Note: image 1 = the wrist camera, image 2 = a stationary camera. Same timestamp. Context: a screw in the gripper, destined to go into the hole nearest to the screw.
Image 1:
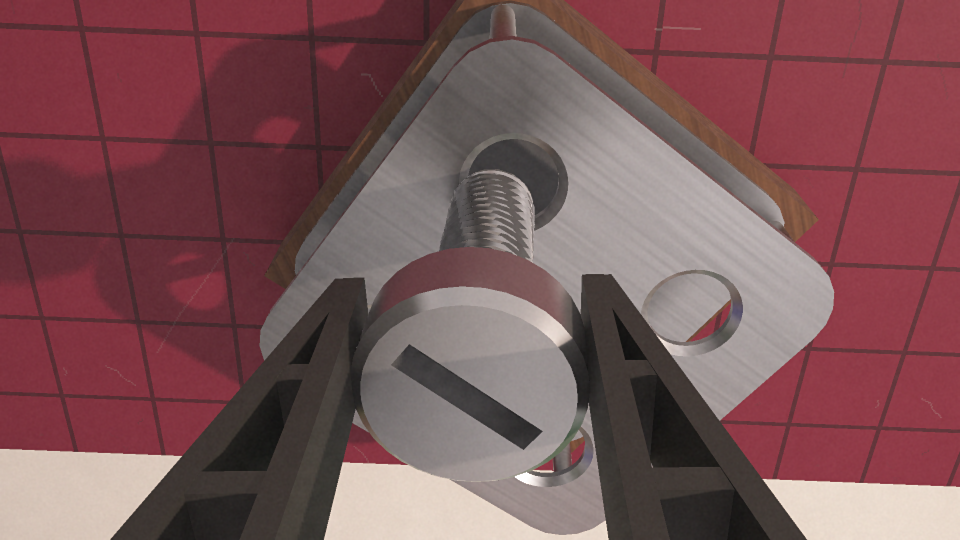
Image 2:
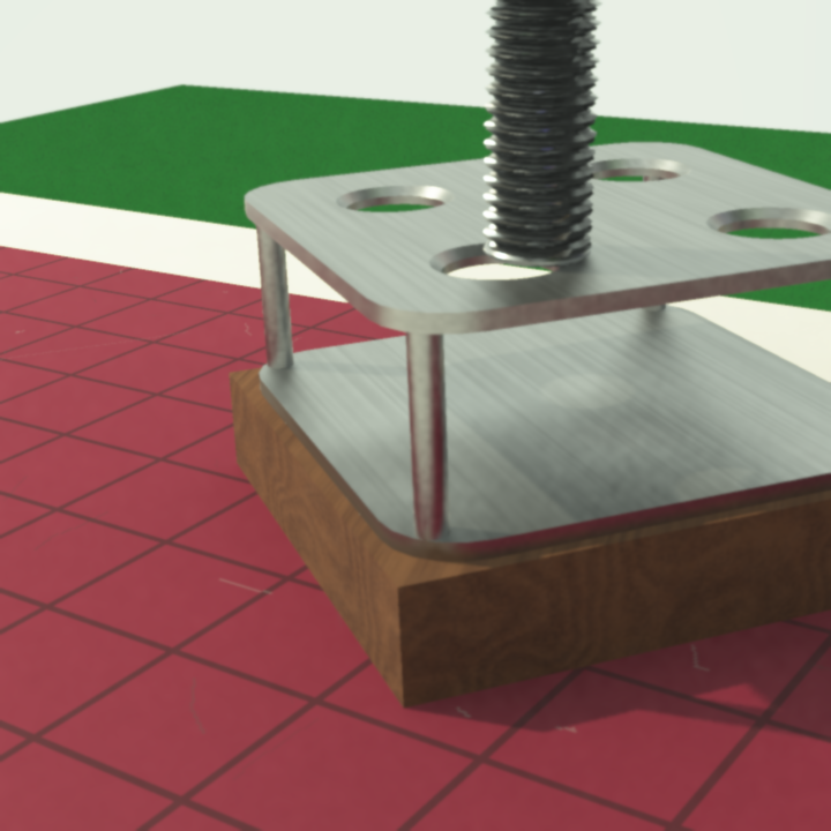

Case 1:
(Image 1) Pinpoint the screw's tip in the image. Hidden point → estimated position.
x=492, y=207

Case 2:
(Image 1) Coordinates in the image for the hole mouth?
x=513, y=185

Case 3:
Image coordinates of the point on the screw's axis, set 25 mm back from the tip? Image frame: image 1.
x=484, y=270

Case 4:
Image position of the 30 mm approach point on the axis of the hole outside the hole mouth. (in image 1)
x=515, y=260

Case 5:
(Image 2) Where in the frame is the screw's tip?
x=537, y=252

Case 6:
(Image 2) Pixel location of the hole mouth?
x=499, y=260

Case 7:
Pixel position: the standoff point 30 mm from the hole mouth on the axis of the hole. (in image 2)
x=495, y=46

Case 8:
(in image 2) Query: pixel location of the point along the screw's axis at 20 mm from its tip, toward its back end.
x=540, y=114

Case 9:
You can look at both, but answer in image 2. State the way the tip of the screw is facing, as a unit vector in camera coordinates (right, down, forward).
[0.01, 0.93, 0.38]

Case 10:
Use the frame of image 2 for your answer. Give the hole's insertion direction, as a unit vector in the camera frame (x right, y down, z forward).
[0.04, 0.93, 0.36]

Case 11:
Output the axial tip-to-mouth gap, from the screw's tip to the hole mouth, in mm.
0.4

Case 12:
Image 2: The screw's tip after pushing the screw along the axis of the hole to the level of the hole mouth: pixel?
x=537, y=256

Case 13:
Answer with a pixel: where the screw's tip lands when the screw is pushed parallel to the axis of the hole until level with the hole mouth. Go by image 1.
x=492, y=206

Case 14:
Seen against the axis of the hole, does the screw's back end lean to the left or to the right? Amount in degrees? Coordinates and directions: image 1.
2° left

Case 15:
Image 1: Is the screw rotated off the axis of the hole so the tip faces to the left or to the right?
Right

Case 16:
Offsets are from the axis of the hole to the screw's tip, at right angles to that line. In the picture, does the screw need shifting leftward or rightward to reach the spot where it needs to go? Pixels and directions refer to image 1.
It needs shifting rightward.

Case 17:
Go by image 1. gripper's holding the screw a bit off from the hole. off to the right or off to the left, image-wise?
to the left

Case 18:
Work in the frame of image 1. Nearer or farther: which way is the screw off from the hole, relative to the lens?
Farther

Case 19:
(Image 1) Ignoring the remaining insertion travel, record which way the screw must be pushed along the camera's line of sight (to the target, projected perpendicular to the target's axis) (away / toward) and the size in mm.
Toward, 4.1 mm
